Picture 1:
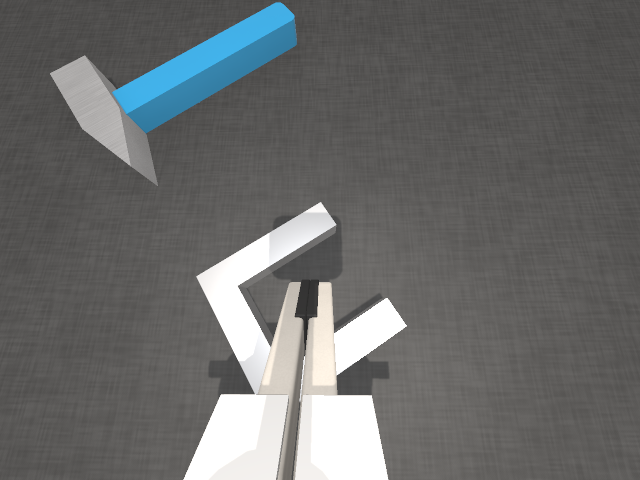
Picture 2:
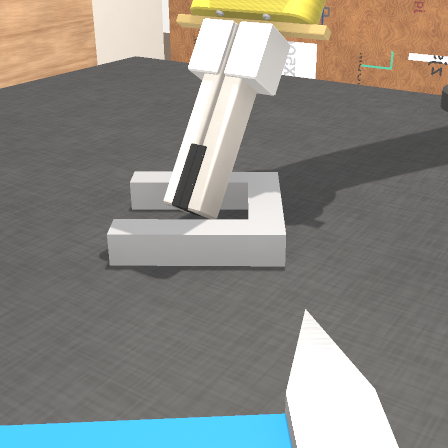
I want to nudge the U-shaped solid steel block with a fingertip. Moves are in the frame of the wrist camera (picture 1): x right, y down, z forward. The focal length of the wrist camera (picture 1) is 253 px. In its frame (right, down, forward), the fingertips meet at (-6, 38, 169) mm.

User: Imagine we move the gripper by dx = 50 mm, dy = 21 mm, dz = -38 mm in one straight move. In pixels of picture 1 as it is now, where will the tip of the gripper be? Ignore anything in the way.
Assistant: (404, 354)

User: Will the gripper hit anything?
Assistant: Yes.

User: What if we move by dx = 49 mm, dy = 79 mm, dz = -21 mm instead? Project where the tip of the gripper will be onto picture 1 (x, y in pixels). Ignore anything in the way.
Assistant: (392, 439)

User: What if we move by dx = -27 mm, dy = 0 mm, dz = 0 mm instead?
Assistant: (270, 296)

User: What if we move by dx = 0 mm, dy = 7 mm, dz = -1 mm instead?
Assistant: (310, 308)
